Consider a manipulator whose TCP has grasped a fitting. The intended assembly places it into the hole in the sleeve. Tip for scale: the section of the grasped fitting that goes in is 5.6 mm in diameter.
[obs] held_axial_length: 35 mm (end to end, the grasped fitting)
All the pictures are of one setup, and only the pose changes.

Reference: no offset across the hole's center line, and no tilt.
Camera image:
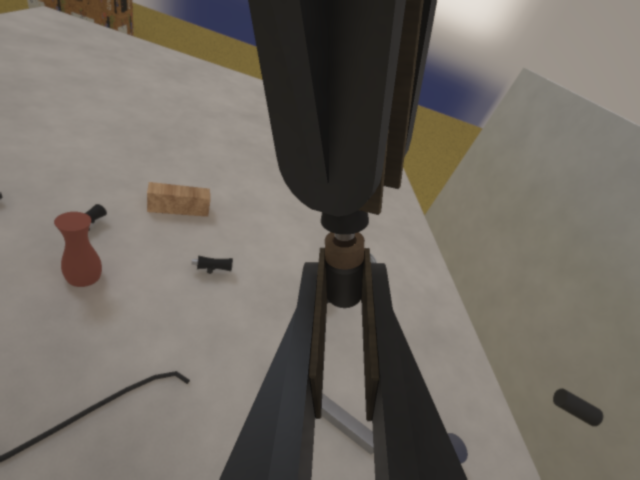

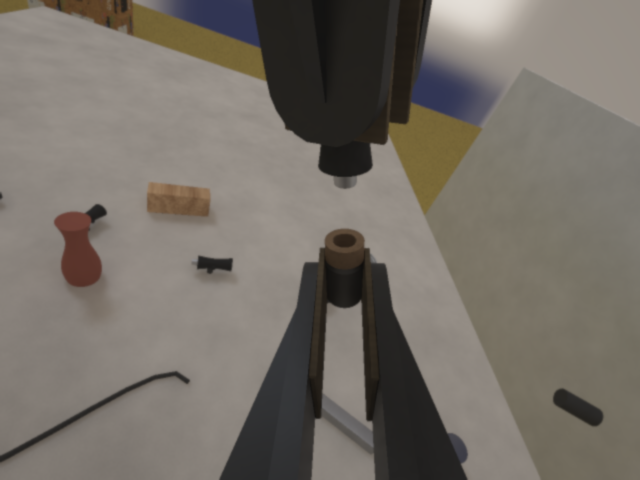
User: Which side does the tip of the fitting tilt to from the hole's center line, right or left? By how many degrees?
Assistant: 0 degrees
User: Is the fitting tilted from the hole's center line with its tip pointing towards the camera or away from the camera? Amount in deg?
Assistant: 0 degrees
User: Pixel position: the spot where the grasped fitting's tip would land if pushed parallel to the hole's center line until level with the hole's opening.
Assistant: [344, 240]
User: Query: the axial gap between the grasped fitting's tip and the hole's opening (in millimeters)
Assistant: 17.5 mm

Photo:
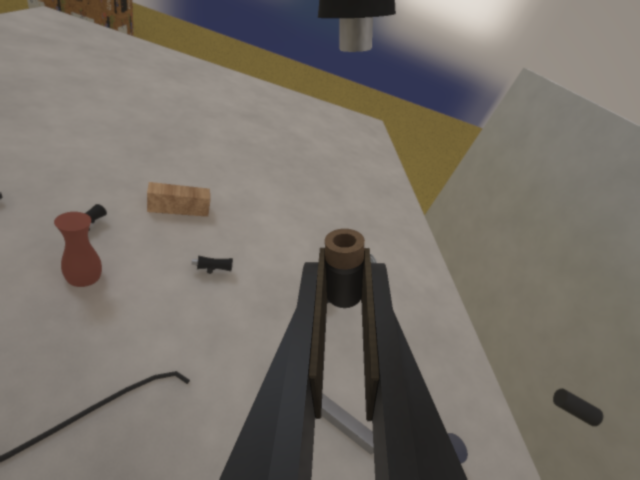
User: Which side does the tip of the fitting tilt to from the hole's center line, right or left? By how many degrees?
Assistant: 0 degrees
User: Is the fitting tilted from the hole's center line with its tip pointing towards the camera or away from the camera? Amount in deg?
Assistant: 0 degrees
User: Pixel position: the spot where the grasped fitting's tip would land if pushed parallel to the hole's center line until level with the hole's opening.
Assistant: [351, 254]
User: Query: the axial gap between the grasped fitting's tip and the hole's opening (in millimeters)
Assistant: 47.0 mm

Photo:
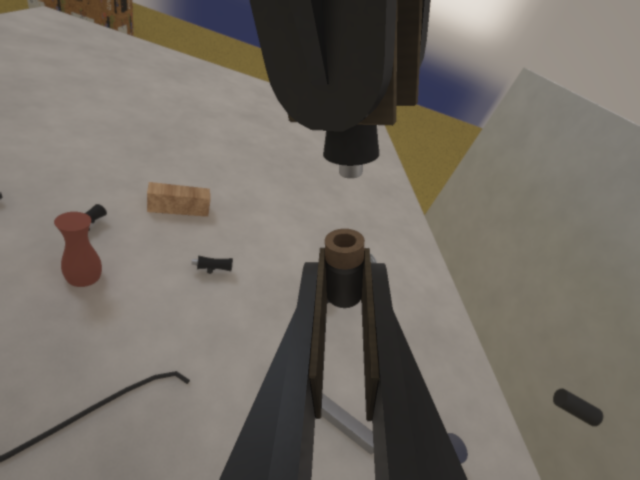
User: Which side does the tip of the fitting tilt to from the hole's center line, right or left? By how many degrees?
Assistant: 0 degrees
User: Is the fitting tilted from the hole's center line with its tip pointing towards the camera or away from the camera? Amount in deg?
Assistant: 0 degrees
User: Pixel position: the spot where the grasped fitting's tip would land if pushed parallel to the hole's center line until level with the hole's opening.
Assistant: [349, 241]
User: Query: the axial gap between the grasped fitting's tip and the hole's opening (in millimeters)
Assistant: 20.6 mm

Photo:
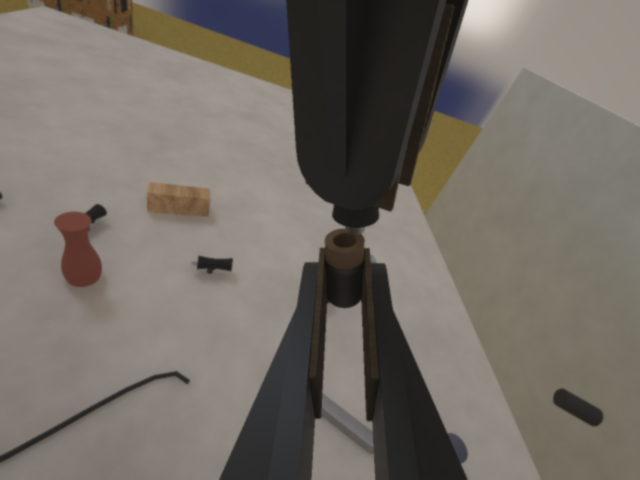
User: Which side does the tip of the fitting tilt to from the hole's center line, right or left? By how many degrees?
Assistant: left, 1 degree
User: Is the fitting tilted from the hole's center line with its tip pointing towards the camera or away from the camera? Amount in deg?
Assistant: towards, 1 degree
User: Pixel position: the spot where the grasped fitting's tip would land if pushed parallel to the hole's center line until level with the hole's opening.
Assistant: [354, 234]
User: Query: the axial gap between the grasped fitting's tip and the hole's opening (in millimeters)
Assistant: 1.6 mm
